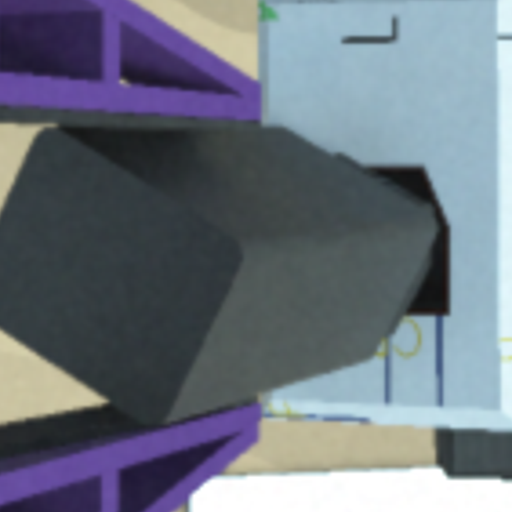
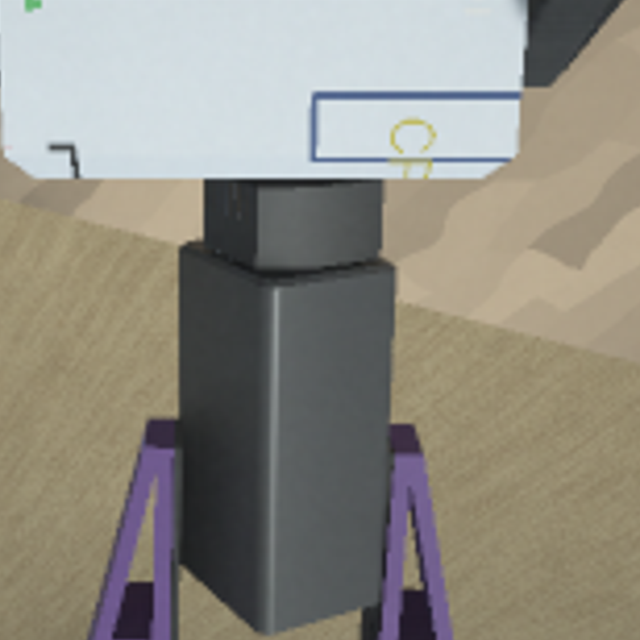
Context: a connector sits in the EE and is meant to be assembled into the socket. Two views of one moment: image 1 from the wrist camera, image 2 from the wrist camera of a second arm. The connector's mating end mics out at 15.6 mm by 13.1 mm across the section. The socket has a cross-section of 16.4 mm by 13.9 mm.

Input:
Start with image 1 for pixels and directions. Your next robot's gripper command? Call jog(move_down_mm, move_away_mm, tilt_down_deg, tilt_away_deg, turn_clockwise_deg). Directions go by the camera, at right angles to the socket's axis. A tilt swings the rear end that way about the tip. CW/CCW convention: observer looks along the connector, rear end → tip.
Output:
jog(0.3, 0.0, 0, 0, -29)
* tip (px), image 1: (360, 237)
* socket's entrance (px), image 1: (368, 239)
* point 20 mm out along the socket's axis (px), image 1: (276, 253)
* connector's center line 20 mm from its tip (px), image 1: (265, 251)
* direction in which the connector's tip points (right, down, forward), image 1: [0.30, -0.03, 0.95]
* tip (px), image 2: (285, 171)
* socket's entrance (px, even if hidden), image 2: (289, 152)
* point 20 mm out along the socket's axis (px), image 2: (285, 342)
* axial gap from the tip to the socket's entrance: 2 mm
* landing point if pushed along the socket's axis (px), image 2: (286, 152)
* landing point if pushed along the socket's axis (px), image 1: (368, 236)
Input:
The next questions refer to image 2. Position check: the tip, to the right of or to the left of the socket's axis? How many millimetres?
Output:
0 mm
